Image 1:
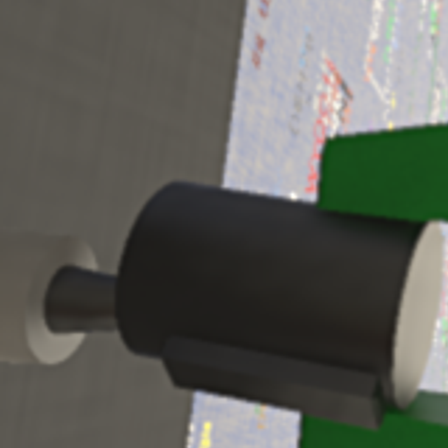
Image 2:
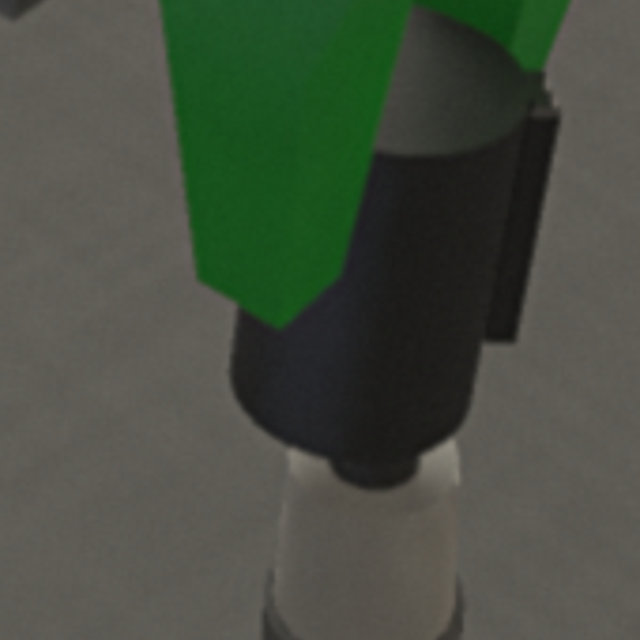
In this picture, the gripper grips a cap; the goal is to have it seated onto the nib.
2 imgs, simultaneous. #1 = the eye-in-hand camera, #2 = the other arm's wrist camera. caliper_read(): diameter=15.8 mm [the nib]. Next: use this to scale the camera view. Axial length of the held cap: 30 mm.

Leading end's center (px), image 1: (162, 266)
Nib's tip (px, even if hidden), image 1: (152, 307)
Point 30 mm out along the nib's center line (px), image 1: (414, 330)
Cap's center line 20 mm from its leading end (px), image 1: (331, 297)
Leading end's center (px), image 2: (350, 383)
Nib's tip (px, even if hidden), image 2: (380, 360)
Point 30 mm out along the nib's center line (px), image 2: (401, 65)
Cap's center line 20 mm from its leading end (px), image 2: (382, 183)
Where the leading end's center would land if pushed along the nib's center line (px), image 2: (349, 392)
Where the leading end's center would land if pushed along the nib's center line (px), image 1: (154, 266)

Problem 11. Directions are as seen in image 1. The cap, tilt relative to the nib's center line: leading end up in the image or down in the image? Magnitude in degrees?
5 deg up

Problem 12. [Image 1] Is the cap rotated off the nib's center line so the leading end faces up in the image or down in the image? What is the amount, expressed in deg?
5 deg up

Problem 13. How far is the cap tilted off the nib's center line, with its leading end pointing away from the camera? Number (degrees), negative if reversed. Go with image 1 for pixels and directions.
1

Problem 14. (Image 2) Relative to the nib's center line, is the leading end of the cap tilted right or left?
Left
